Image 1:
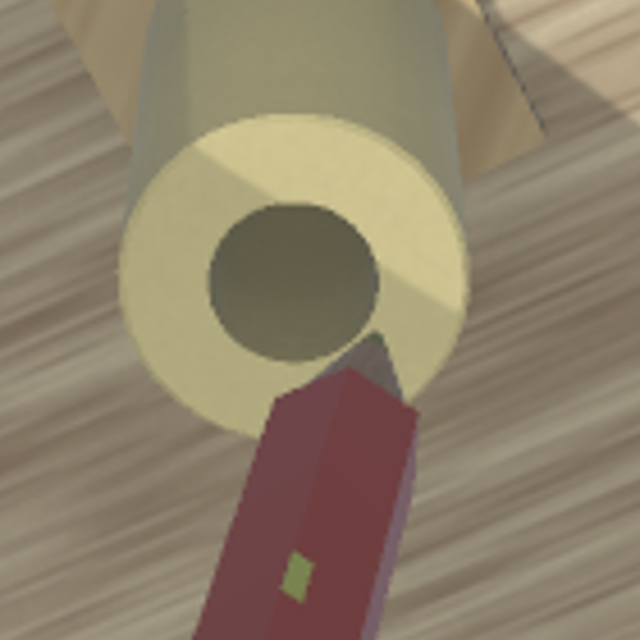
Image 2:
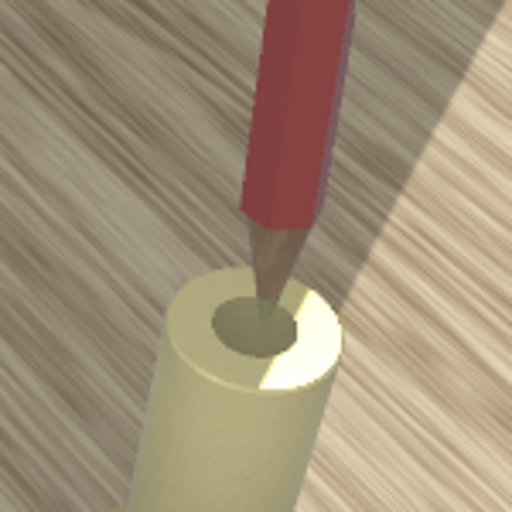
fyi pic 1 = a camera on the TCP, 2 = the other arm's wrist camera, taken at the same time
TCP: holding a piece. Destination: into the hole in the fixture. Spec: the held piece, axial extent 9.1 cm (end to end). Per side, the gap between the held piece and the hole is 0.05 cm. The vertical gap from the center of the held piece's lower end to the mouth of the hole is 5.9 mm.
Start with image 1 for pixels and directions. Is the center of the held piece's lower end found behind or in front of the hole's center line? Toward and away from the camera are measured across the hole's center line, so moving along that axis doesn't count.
behind

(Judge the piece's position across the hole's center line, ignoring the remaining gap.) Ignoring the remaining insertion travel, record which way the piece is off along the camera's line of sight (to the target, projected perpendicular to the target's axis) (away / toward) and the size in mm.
Away, 1.4 mm

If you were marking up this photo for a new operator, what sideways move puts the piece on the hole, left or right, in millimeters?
Left, 4.8 mm

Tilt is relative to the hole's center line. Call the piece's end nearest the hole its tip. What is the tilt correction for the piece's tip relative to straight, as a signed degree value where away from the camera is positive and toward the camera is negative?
+2°
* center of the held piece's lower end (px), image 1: (375, 338)
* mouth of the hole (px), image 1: (293, 283)
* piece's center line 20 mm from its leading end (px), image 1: (333, 478)
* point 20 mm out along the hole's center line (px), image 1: (292, 407)
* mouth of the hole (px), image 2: (255, 326)
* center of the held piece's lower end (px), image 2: (264, 320)
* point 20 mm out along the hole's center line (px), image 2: (287, 197)
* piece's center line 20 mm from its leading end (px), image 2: (287, 171)
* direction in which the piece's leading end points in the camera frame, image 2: [-0.02, 0.76, 0.65]
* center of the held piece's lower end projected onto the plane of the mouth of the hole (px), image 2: (255, 356)
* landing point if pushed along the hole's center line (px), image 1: (374, 303)

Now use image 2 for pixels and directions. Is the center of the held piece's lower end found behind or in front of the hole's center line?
in front

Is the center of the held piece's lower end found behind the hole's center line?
no
